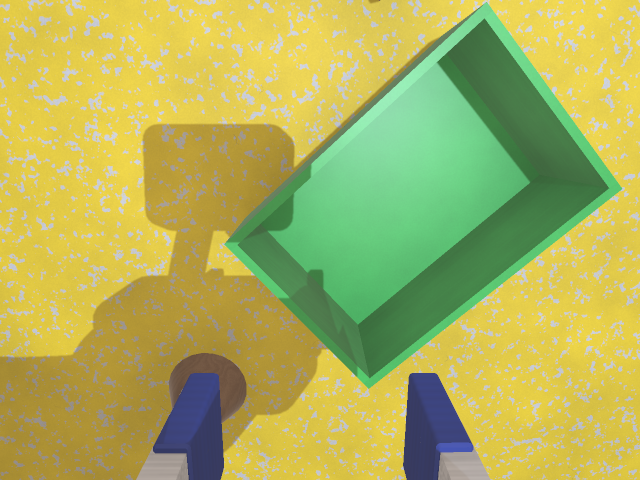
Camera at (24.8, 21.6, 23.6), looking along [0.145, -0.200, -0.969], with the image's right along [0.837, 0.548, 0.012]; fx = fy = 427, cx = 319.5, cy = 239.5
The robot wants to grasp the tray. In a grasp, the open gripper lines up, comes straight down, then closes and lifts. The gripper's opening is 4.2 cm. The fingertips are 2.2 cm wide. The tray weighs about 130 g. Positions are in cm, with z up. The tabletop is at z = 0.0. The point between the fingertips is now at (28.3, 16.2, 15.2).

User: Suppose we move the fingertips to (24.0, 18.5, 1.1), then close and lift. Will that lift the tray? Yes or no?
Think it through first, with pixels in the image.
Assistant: Open fingertips: (228, 173) and (308, 174)
Their height above the table: 1.1 cm
Way in: a finger hits the tray at (322, 167).
Answer: No

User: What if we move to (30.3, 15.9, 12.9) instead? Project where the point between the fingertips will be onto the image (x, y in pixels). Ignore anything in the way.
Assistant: (365, 409)

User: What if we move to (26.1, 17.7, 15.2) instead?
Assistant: (266, 323)

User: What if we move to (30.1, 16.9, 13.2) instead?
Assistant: (381, 384)
